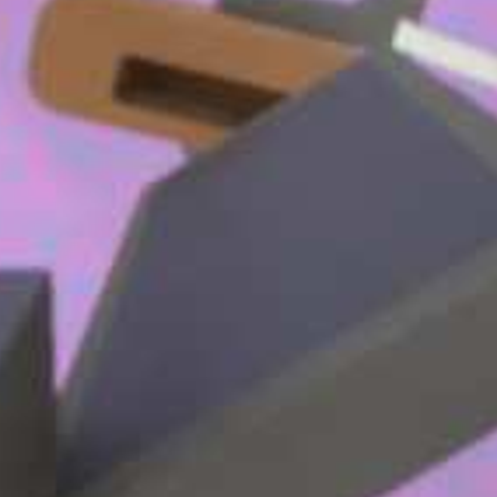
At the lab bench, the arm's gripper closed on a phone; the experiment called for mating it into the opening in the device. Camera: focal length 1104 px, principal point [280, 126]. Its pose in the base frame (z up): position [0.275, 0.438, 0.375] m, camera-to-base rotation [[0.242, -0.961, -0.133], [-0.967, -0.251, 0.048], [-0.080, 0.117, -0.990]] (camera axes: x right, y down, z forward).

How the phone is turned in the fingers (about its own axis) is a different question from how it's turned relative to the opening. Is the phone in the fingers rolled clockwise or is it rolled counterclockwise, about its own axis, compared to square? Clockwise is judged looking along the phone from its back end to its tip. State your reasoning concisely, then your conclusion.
Across its tip, its midline runs from [152, 213] to [399, 62]
Square in the fingers, that would run from [129, 139] to [419, 137]
So it's rolled about 31° counterclockwise
Answer: Counterclockwise

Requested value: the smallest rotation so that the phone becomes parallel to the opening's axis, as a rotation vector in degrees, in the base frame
[0, 0, 0]

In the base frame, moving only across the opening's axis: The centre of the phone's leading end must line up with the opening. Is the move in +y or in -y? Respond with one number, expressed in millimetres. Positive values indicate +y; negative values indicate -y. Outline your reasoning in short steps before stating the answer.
Move right ≈ -6.4 mm, along [0.24, -0.96, -0.11]
Move down in the image ≈ -1.5 mm, along [-0.97, -0.24, -0.03]
y: -6.4 × -0.96 + -1.5 × -0.24 = 6.5 mm
Answer: 6.5

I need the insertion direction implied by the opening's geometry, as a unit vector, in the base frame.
[0.01, 0.11, -0.99]

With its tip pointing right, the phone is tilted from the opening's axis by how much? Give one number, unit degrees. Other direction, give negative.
0

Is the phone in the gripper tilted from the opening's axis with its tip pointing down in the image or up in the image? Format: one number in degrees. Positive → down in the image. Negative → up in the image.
-1

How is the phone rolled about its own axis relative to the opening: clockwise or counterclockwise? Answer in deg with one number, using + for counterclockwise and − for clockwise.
46

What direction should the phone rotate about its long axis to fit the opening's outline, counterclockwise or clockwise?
Clockwise

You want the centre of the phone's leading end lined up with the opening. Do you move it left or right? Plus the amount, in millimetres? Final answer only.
Left, 6.4 mm

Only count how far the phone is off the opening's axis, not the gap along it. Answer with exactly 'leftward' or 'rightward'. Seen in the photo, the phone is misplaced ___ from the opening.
rightward

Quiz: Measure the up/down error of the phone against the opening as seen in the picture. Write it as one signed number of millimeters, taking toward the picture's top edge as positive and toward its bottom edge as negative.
-1.5 mm

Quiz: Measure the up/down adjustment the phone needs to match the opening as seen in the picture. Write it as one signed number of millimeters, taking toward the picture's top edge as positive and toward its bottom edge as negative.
+1.5 mm
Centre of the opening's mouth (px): [240, 107]
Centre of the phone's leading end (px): [275, 138]
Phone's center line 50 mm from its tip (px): [287, 202]
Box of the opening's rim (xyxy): [109, 51, 370, 161]
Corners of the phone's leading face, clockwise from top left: [138, 190], [385, 38], [413, 85], [167, 235]
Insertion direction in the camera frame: [-0.03, -0.15, 0.99]
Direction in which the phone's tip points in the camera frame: [-0.04, -0.16, 0.99]
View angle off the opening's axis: 8°
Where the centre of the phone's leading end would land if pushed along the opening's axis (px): [271, 114]
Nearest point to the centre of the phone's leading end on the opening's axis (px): [239, 130]
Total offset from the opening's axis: 6.6 mm
